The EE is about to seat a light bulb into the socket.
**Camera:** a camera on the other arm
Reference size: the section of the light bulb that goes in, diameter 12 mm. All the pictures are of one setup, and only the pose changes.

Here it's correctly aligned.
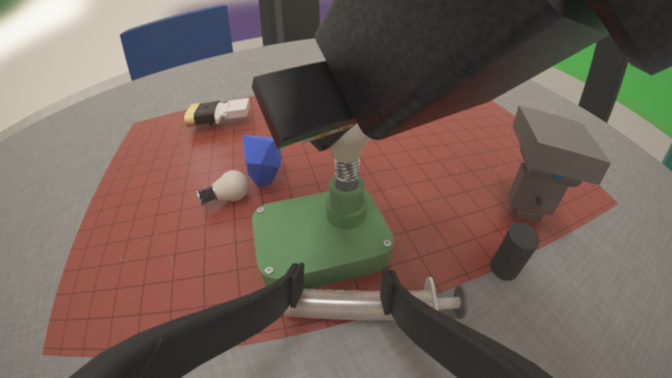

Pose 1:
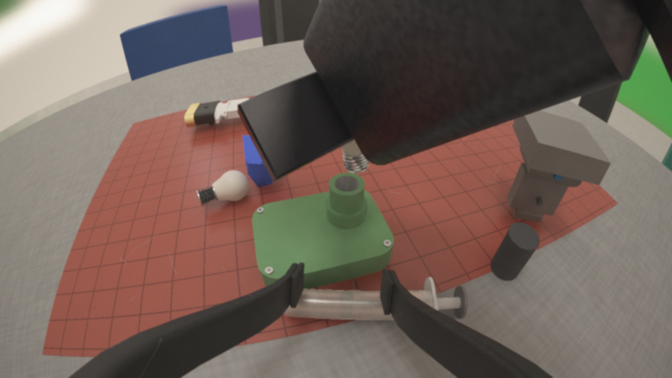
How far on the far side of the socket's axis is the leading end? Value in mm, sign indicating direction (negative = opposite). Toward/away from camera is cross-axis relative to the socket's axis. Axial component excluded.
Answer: -2.5
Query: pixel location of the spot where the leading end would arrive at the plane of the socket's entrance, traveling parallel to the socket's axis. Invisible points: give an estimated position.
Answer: (355, 186)

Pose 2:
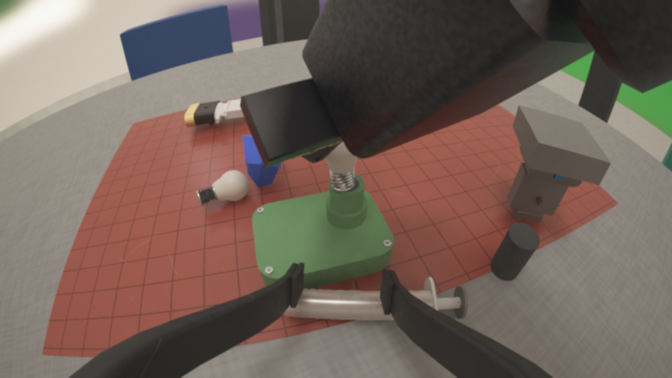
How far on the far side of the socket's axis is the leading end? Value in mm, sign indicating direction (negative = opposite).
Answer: -1.3
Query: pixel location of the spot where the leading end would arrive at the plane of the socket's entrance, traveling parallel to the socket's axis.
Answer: (342, 185)

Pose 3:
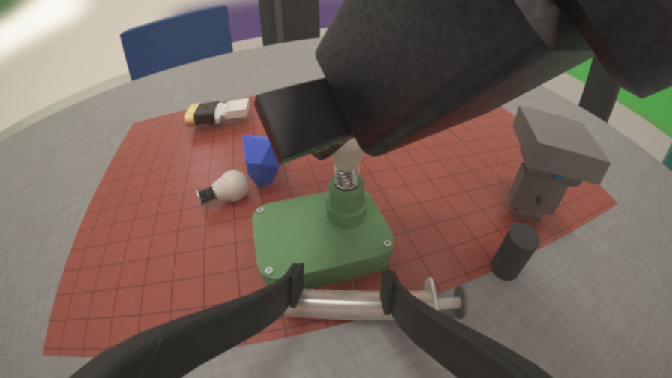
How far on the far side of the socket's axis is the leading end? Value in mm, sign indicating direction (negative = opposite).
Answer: 0.2
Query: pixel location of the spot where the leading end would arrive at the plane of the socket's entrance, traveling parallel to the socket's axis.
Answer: (346, 183)
